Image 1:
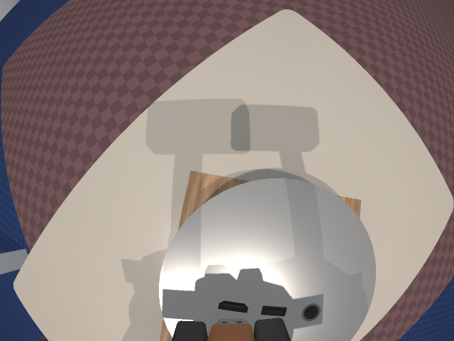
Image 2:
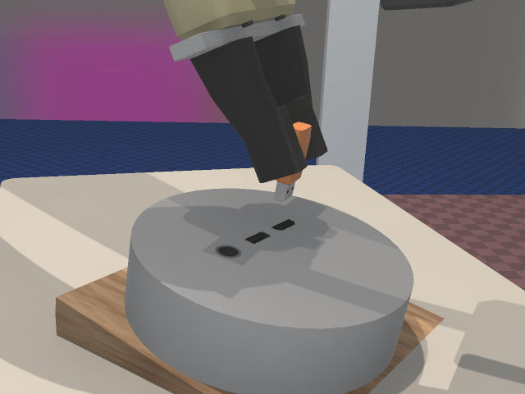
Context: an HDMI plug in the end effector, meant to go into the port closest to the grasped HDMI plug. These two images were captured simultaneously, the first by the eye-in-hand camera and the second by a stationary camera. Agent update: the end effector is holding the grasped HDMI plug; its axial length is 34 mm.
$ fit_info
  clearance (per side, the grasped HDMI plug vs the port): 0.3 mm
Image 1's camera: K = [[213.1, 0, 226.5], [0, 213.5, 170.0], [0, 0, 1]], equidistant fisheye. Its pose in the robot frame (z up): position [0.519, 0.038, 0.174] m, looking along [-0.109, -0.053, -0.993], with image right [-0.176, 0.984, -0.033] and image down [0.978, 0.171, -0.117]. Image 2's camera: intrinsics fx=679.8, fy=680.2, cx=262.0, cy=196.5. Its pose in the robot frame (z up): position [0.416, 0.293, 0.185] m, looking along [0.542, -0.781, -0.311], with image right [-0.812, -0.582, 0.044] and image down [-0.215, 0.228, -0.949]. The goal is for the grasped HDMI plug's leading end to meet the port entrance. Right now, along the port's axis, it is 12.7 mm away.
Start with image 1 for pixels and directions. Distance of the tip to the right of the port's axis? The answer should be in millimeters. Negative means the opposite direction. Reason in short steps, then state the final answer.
Tip at [232, 322], port at [233, 306]
Gap along the axis ≈ 12.7 mm
Pushed straight in, it lands at [231, 312]
Its miss has a component of 1.9 px to the left
Scale that way ≈ 2.03 px/mm
Offset = 1.9 / 2.03 = 0.9 mm
Final answer: -0.9
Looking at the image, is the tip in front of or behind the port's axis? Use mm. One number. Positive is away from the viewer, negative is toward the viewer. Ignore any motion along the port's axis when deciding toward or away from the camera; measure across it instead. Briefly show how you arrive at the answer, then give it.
Image 1: tip at [232, 322], port at [233, 306]
Image 2: tip at [283, 197], port at [284, 225]
Let g be the gap along the axis, d the offset away from image 1's camera, and s the offset to the right in image 1
s ≈ -0.9 mm
In image 1 it looks 7.7 mm out along the axis: 0.37 g + 0.93 d + 0.01 s = 7.7
In image 2 it looks 12.3 mm out along the axis: 0.91 g + 0.12 d - 0.4 s = 12.3
Solving: g = 12.7 mm, d = 3.2 mm
Final answer: 3.2
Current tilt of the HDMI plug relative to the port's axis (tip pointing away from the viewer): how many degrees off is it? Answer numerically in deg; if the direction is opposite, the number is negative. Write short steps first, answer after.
Tip at [232, 322]
10 mm back along its center line: [231, 332]
If it were straight, that would be at [232, 332]
The difference has a component of 0.6 px toward the viewer
At about 2.02 px/mm, that's 0.6 / 2.02 = 0.3 mm
Its rear end leans asin(0.3 / 10) = 2° that way, so its tip points away from the viewer
Final answer: 2
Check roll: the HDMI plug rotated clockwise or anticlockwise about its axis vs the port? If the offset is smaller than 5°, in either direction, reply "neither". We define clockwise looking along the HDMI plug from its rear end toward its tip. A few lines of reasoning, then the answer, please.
Across its tip, its midline runs from [216, 322] to [248, 322]
Matched to the port, that would run from [216, 320] to [248, 325]
So it's rolled about 12° anticlockwise
Final answer: Anticlockwise
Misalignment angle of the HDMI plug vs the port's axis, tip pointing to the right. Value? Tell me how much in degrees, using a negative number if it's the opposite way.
2
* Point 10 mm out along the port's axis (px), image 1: [234, 314]
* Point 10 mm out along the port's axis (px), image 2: [288, 205]
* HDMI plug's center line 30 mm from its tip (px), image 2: [298, 134]
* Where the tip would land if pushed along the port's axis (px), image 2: [278, 222]
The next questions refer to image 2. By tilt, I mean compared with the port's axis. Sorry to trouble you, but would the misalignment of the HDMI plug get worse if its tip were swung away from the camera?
No
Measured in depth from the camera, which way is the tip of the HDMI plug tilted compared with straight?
Toward the camera
